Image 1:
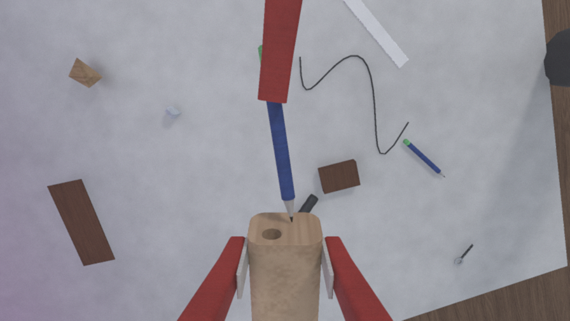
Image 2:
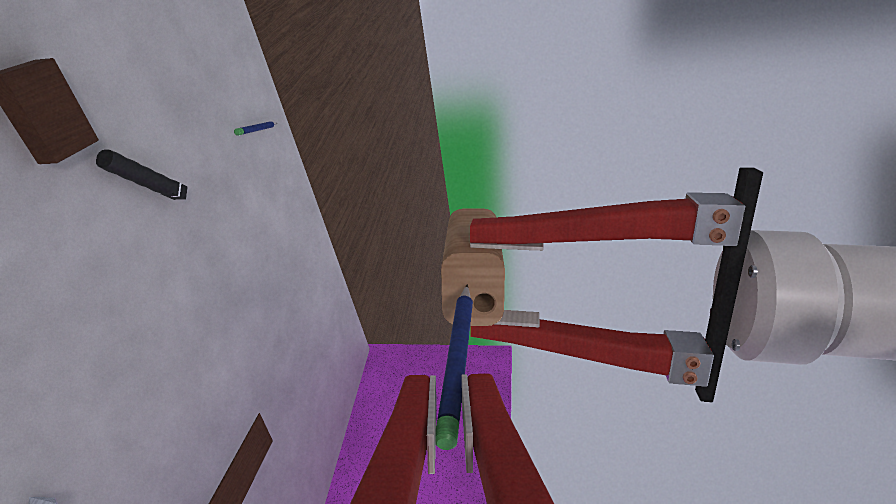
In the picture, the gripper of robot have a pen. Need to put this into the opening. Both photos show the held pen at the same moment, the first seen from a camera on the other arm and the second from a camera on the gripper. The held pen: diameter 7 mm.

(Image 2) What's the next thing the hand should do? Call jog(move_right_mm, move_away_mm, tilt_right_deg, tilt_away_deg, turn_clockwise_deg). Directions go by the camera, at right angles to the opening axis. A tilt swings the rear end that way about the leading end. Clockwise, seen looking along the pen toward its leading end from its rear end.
jog(7.7, 10.2, 4, -8, 0)

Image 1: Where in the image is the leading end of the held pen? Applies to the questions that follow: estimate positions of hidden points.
(291, 221)

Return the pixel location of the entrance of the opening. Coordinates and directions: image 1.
(271, 232)

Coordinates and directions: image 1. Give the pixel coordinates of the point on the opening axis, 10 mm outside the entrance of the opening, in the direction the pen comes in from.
(271, 215)

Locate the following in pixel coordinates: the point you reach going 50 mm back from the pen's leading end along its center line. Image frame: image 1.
(277, 127)

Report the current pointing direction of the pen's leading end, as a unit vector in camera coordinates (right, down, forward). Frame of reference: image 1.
[0.14, 0.94, 0.30]

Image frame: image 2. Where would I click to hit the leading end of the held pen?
(467, 284)

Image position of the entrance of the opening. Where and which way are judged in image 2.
(484, 303)

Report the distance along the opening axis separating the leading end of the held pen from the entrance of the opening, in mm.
1.3 mm

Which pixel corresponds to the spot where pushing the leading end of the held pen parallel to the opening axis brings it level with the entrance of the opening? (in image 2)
(467, 283)

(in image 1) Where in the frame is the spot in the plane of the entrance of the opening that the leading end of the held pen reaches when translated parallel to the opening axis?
(291, 223)
